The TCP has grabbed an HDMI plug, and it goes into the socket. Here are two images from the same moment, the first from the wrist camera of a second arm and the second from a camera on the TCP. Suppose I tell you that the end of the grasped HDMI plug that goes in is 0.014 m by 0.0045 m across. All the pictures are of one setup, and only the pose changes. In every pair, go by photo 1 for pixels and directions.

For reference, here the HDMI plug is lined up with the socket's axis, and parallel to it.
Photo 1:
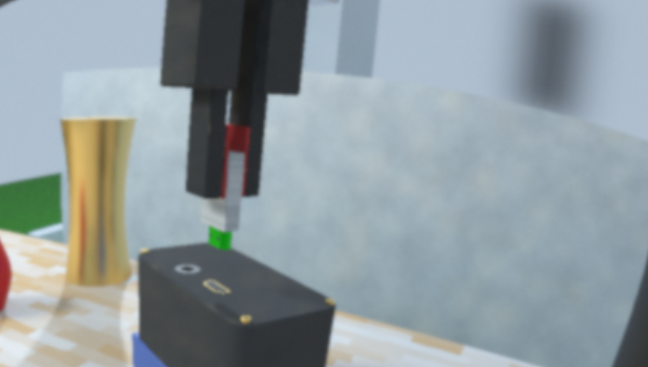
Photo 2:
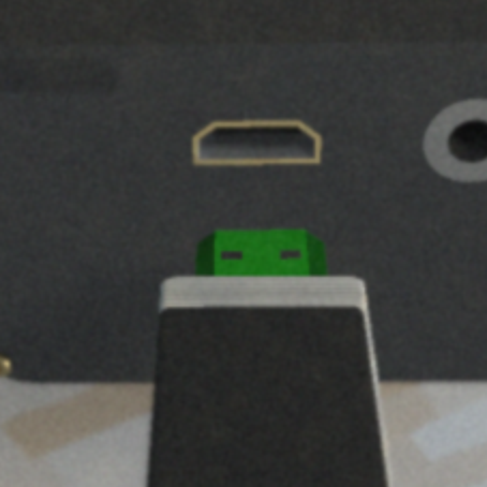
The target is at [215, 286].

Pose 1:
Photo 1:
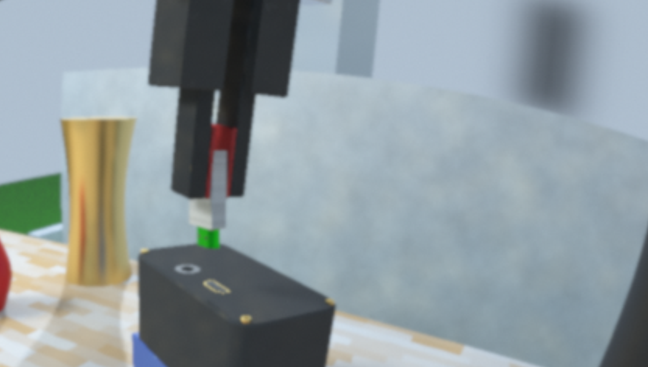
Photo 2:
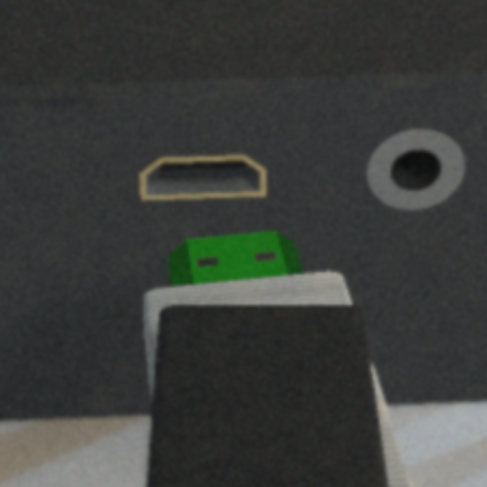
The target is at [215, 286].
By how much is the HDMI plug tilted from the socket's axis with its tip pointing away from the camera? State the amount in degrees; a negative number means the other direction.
-4
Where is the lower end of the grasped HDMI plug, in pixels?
[207, 246]
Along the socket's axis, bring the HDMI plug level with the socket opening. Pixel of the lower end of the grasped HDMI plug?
[204, 286]

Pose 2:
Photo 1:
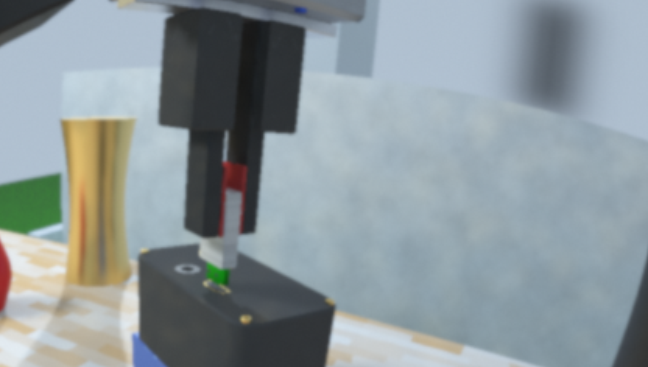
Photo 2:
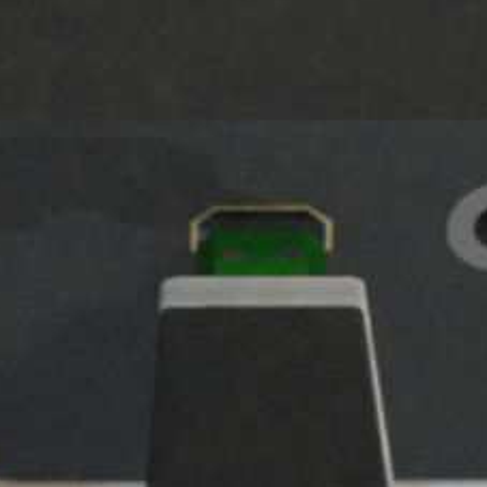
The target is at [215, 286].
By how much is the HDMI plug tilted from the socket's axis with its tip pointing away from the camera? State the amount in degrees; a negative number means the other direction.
0
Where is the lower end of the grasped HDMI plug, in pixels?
[216, 281]
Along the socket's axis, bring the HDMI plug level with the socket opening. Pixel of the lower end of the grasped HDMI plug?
[215, 287]

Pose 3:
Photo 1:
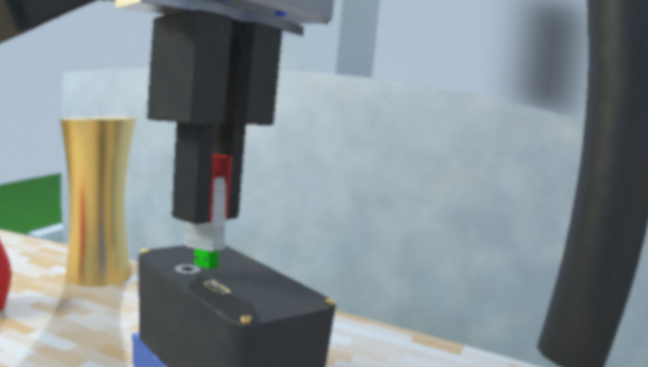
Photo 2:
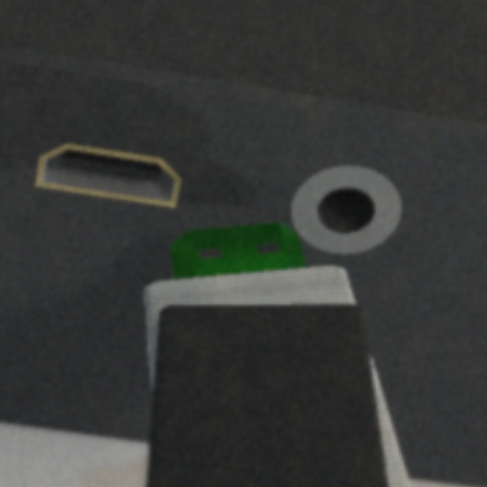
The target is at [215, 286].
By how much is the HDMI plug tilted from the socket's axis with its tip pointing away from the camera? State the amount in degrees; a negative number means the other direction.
-6
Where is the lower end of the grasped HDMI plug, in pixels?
[205, 266]
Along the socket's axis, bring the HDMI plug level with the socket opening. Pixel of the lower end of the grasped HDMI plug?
[204, 276]

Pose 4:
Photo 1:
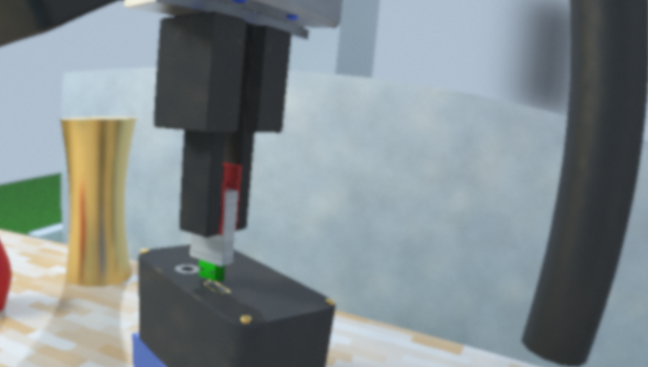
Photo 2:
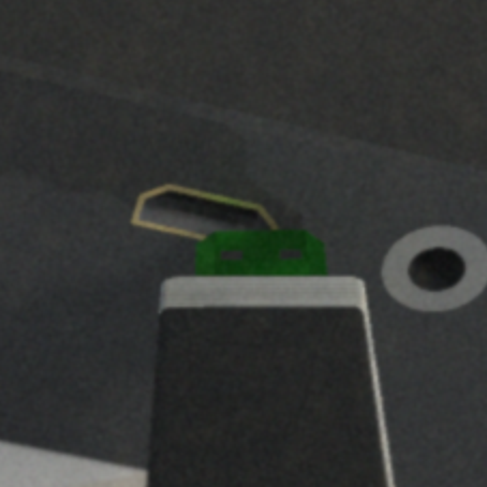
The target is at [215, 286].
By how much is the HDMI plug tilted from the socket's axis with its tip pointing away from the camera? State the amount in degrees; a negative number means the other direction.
0
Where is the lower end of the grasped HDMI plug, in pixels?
[209, 278]
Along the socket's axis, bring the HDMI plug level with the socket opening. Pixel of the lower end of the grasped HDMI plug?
[209, 282]
